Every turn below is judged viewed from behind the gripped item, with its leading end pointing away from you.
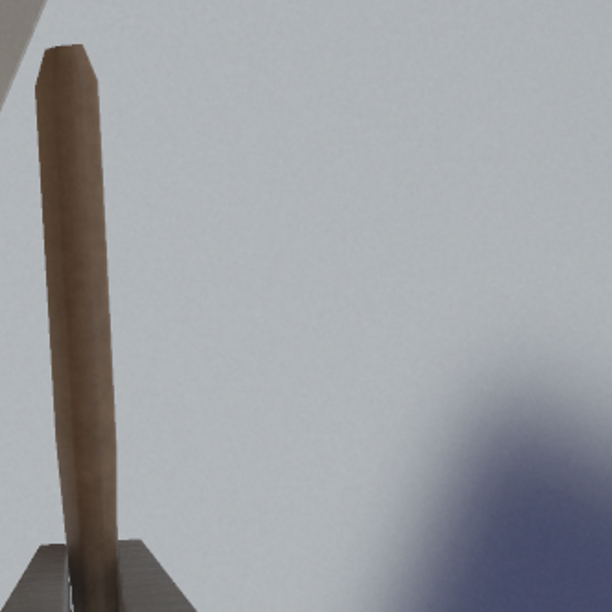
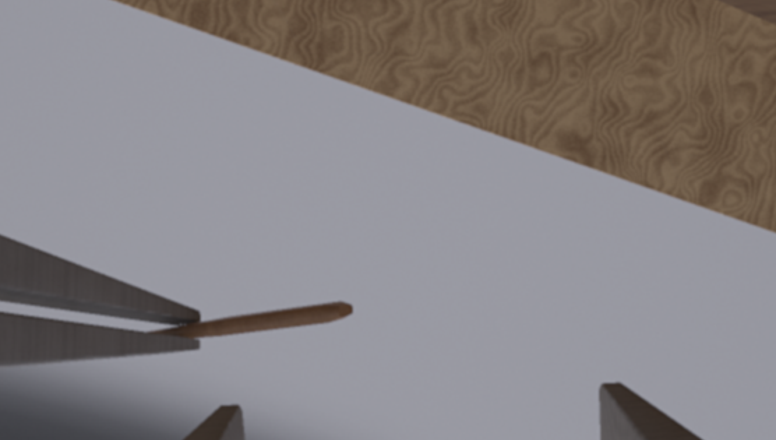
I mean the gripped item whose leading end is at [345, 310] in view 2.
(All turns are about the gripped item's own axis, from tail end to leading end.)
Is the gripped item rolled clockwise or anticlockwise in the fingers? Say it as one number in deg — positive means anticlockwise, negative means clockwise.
-16
